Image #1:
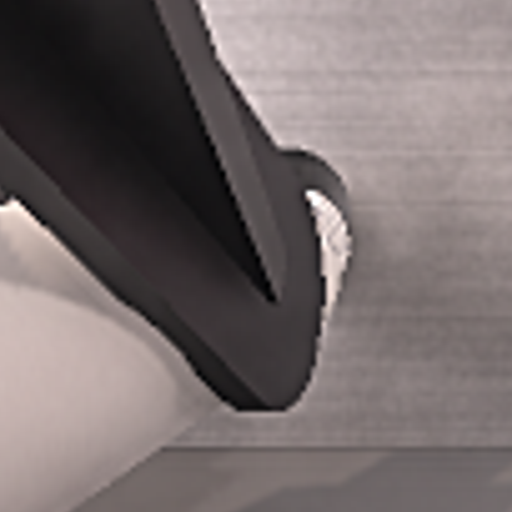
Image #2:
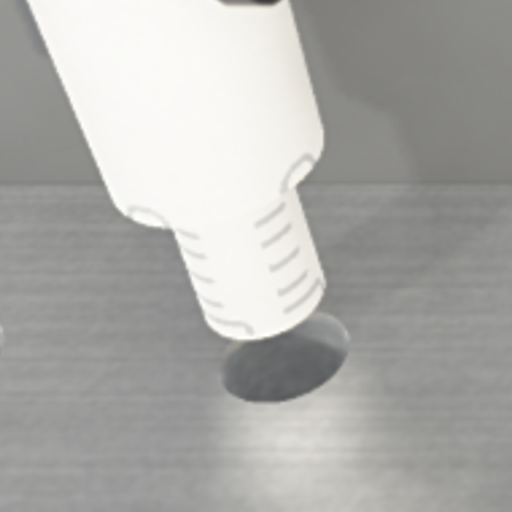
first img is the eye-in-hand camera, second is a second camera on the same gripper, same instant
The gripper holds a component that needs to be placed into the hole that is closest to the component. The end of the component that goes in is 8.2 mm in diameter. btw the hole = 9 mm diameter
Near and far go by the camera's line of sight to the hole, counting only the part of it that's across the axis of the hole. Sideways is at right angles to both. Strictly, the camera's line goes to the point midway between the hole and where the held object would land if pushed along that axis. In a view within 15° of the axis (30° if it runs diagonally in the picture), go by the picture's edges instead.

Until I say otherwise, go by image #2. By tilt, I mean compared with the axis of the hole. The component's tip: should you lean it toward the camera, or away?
away
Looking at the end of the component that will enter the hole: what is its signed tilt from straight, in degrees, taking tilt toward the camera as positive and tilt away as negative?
4°
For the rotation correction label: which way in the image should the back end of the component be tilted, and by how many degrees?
Right, 2°
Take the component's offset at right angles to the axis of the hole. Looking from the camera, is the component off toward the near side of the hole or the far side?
Far side
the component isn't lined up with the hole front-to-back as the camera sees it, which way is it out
back, away from the camera
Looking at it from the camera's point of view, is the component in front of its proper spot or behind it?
behind
